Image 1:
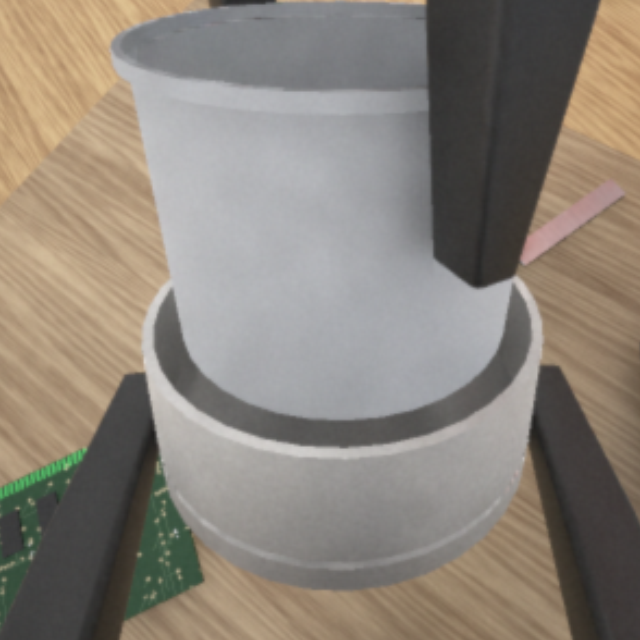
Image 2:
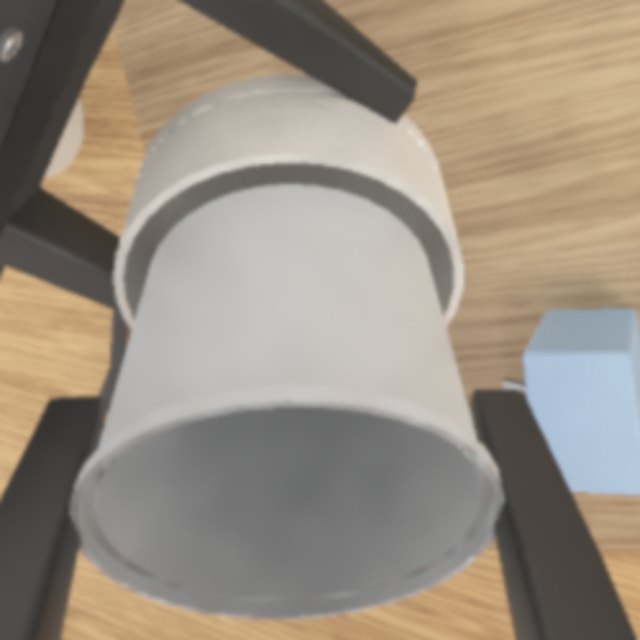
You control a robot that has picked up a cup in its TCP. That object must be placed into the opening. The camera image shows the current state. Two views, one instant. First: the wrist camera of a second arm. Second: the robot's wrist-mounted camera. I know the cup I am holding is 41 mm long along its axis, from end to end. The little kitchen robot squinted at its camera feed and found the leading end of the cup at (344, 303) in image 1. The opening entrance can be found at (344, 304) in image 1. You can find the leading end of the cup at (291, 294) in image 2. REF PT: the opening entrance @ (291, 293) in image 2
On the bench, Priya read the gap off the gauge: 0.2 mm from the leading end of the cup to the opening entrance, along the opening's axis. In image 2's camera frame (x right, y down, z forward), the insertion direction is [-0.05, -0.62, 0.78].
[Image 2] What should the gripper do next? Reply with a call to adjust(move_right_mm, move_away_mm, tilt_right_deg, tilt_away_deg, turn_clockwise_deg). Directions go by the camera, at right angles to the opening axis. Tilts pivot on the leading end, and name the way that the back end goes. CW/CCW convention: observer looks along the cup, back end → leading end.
adjust(0.0, 0.0, 0, 0, 0)
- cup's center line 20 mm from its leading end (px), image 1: (343, 182)
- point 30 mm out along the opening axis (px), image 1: (343, 114)
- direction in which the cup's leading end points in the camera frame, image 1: [-0.01, 0.91, 0.42]
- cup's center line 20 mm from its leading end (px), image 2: (291, 393)
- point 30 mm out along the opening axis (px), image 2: (291, 453)
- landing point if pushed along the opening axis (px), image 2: (291, 293)
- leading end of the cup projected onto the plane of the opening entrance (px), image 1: (344, 304)
